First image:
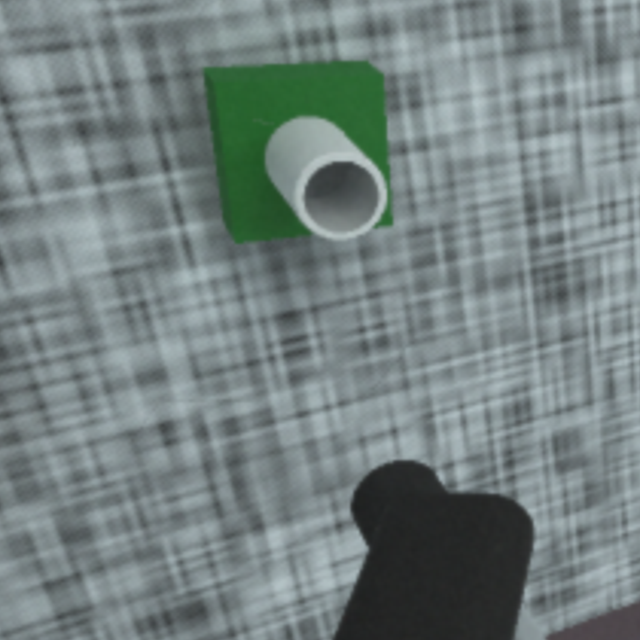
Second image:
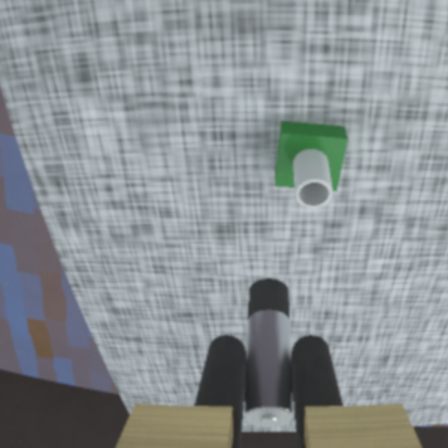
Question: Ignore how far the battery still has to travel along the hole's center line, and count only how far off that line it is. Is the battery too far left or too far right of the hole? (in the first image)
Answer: left

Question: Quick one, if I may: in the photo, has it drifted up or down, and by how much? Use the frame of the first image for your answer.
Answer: Down, 21.8 mm
